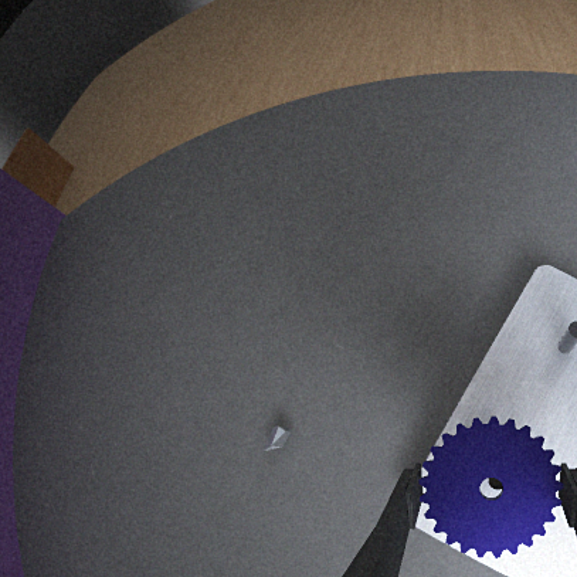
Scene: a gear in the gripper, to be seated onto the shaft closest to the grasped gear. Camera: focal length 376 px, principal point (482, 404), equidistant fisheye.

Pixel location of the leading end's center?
(491, 486)

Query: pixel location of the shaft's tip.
(498, 480)

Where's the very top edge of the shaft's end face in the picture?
(497, 470)

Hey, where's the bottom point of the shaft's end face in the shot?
(498, 489)

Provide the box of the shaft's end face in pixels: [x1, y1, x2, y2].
[488, 470, 507, 489]

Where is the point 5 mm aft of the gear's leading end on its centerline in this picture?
(491, 488)

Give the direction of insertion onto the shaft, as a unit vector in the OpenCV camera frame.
[0.00, 0.14, 0.99]

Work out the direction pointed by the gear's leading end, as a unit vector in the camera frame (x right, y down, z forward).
[-0.01, 0.08, 1.00]

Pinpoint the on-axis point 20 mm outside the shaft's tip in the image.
(500, 482)

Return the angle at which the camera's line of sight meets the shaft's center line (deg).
4

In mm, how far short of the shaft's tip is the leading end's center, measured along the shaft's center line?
Hard to tell from nearly end-on: probably 2 to 20 mm. A side view would settle it.

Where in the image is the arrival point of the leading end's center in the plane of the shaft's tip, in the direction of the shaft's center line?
(490, 484)

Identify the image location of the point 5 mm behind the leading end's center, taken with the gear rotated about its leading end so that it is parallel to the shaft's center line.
(491, 487)
